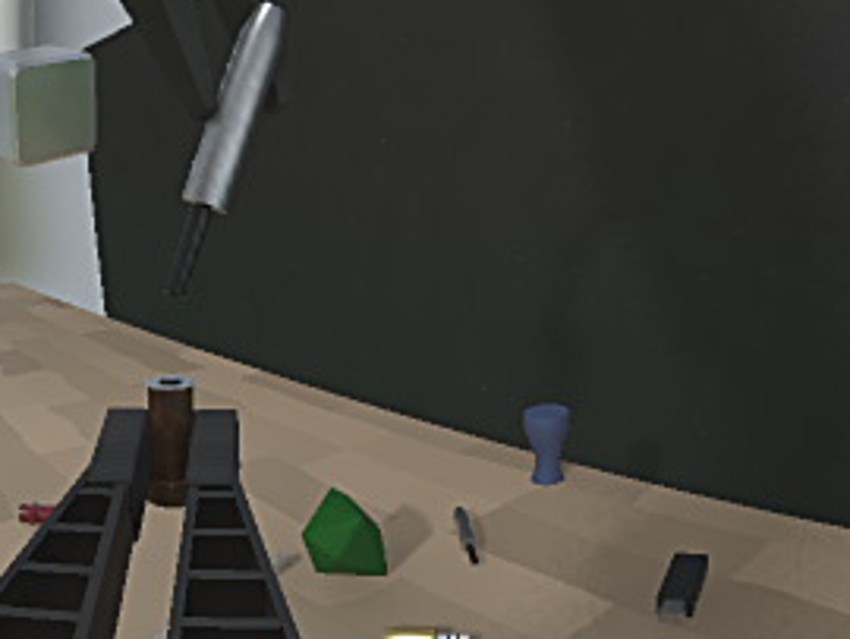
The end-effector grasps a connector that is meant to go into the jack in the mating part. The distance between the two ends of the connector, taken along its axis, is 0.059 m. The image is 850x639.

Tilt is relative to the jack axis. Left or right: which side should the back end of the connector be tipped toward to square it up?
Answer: Left
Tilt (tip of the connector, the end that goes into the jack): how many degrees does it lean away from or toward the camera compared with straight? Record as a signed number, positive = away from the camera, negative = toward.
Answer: -9°
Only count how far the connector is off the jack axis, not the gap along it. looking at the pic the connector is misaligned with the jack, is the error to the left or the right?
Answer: to the right
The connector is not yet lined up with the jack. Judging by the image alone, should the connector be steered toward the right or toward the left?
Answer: Toward the left
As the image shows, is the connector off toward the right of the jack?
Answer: Yes
